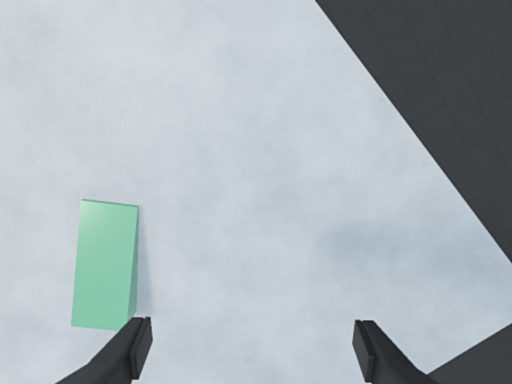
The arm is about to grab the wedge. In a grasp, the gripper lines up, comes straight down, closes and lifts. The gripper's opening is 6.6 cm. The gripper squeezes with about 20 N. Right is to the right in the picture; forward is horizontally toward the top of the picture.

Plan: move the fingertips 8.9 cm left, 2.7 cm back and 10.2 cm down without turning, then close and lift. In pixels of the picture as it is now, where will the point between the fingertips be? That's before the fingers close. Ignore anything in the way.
(108, 252)

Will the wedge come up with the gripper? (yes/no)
yes

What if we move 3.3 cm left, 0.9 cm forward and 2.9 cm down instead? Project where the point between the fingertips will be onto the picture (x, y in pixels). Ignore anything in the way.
(170, 260)

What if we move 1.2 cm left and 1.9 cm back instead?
(219, 374)

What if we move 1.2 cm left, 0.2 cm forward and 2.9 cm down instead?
(223, 276)

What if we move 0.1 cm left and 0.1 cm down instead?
(250, 327)

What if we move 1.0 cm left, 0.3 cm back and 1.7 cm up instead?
(218, 376)

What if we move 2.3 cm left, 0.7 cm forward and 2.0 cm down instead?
(190, 278)

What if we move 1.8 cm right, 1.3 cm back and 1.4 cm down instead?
(300, 331)

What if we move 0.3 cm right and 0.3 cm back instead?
(263, 338)
